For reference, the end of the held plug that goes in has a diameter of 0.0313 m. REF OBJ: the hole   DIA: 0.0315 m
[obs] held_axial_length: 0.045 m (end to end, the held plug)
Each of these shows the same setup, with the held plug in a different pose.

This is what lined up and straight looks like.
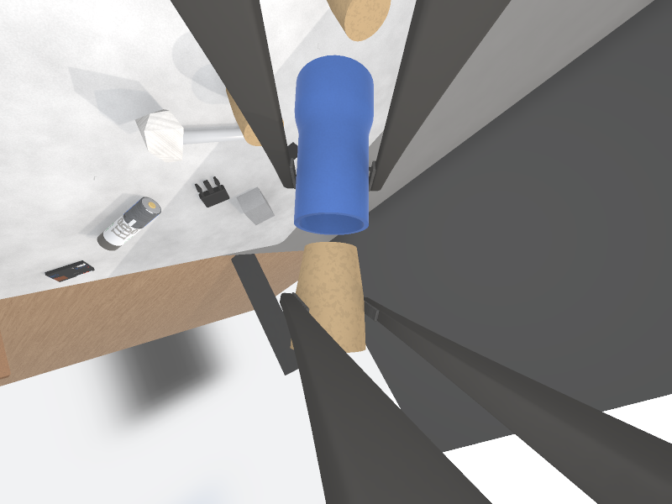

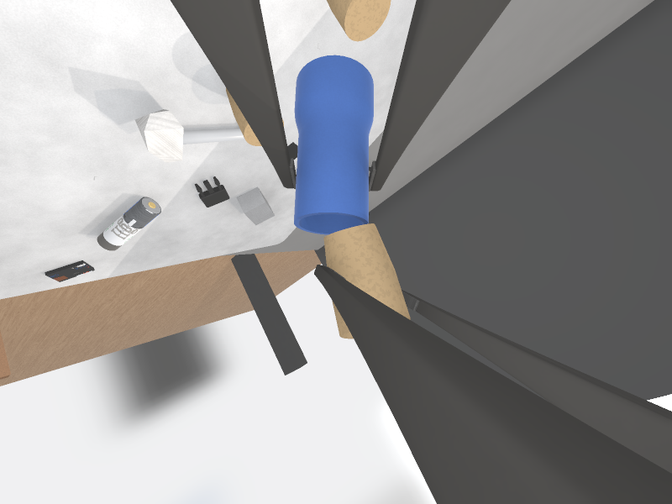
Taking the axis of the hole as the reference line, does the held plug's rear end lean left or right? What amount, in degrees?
Right, 16°
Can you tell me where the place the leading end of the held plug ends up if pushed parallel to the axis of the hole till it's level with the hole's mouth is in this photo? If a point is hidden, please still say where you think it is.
(349, 223)

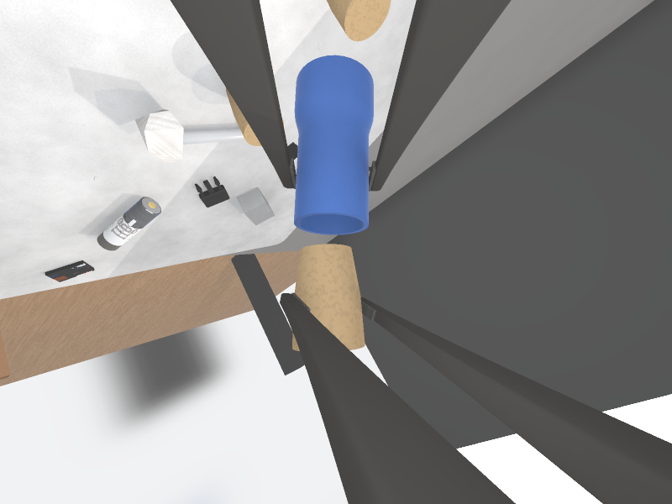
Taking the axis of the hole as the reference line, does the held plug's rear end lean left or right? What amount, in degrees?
Right, 3°
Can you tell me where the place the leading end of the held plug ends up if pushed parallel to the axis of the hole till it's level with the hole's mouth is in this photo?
(326, 226)

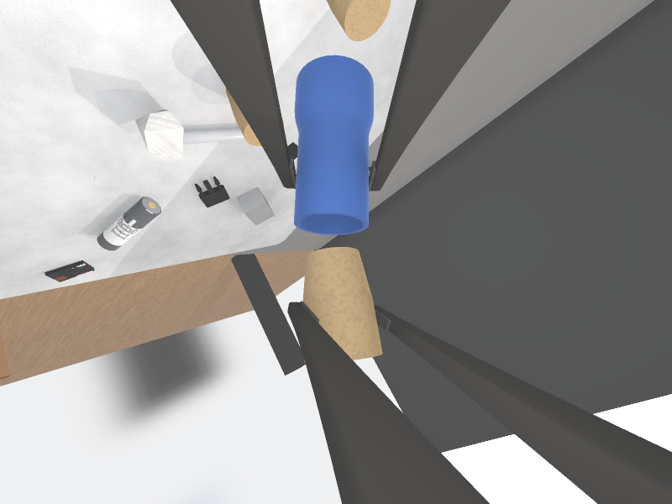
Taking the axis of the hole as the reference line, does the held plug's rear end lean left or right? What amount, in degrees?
Right, 7°
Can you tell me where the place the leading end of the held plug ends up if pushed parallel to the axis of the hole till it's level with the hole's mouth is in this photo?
(333, 223)

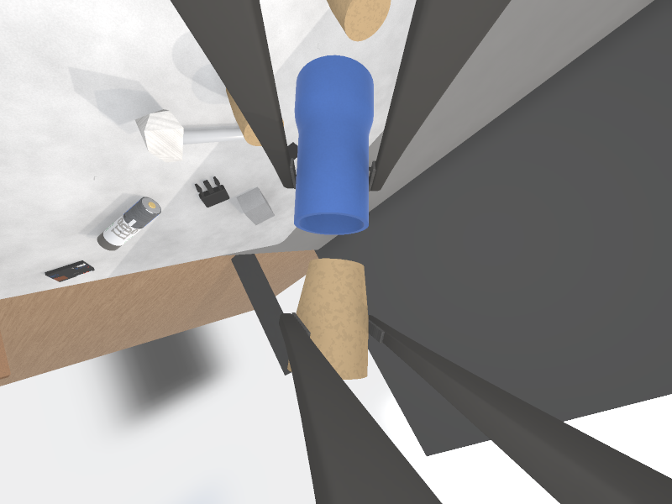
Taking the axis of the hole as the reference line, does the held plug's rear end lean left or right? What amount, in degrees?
Left, 4°
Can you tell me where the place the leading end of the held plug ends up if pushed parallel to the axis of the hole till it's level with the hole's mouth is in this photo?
(337, 222)

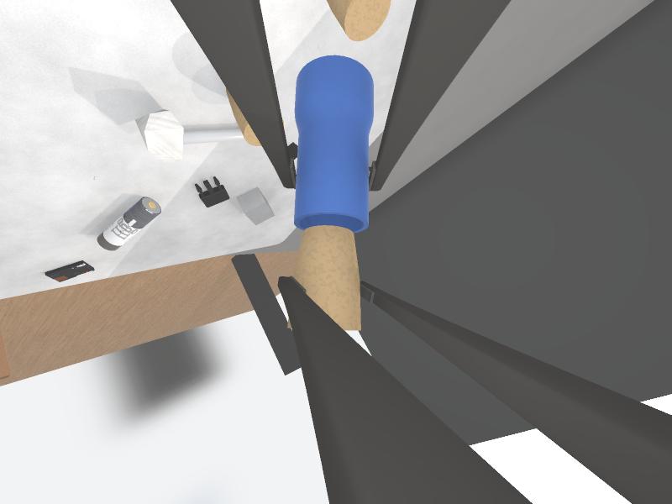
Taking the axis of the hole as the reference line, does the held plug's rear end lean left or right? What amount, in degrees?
Left, 1°
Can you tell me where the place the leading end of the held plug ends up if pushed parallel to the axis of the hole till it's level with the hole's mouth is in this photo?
(328, 226)

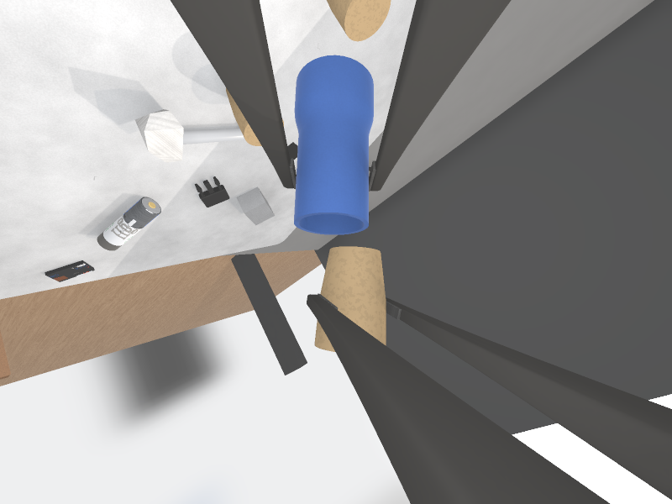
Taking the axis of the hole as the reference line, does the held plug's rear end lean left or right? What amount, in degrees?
Left, 2°
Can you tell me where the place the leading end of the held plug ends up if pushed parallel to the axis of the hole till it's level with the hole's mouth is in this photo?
(355, 228)
